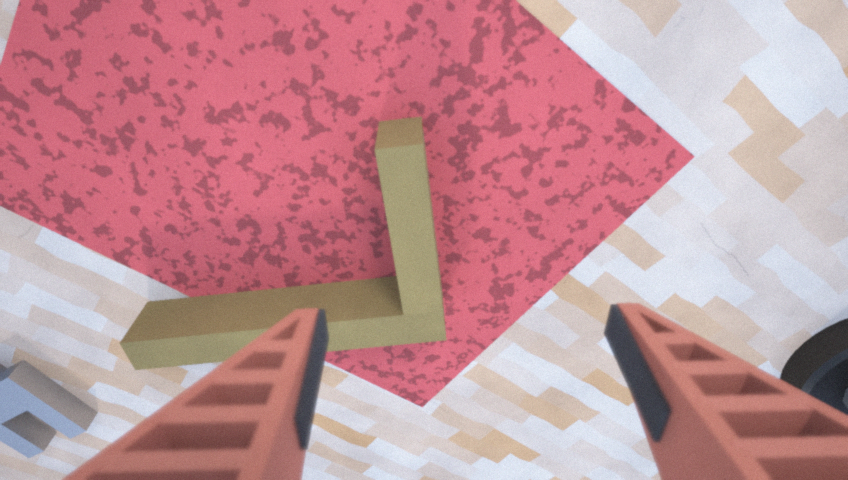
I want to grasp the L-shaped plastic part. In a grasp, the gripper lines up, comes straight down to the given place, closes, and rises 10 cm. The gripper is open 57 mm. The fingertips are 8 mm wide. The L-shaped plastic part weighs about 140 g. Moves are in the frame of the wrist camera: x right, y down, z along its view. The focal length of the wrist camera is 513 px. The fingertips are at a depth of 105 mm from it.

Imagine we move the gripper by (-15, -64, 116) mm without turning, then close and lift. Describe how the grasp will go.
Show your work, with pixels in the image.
Open fingertips: (342, 130) and (474, 128)
Their height above the table: 13 mm
Way in: clear.
The fingers overlap it by 20 mm from their tips.
Width at the pads: 19 mm
Once gripped, the pads press on it head-on.
Weight: about 140 g
Center of mass: (329, 287), 91 mm horizontally from the middle of where it's gripped
The pads can hold that.
Answer: It's held firmly, and lifts cleanly.

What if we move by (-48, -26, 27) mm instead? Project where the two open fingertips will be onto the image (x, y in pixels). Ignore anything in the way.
(160, 206) and (383, 202)

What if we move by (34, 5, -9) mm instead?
(499, 358) and (802, 352)

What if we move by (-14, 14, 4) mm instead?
(263, 386) and (533, 381)

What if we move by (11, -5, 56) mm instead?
(394, 279) and (576, 276)

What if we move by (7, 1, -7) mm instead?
(359, 332) and (657, 326)

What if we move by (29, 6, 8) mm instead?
(467, 346) and (725, 341)

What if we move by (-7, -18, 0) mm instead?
(290, 236) and (570, 231)
